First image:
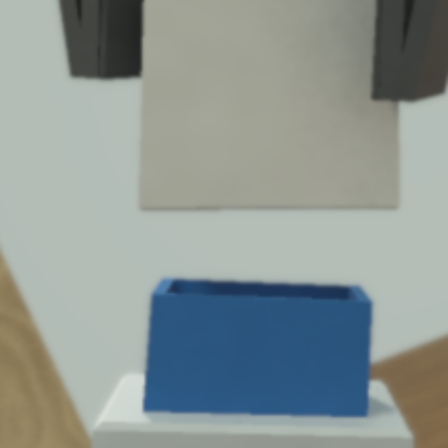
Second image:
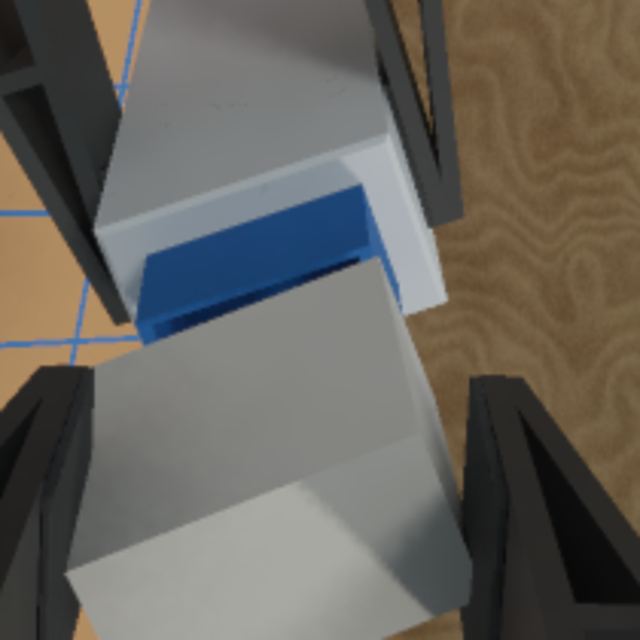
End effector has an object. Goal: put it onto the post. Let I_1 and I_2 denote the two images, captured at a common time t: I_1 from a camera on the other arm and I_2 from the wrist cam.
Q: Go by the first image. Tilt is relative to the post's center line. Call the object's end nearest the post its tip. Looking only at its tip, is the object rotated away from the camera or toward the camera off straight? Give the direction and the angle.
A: Toward the camera, 2.1°
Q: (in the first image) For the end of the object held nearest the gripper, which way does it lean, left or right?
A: left
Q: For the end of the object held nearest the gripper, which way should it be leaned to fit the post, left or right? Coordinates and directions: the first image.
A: right
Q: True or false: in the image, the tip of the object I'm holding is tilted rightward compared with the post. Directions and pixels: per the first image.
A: True
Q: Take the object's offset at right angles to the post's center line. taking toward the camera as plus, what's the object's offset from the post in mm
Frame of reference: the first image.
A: +2 mm
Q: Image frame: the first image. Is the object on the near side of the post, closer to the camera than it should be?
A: Yes
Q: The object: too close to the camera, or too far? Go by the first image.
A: Too close
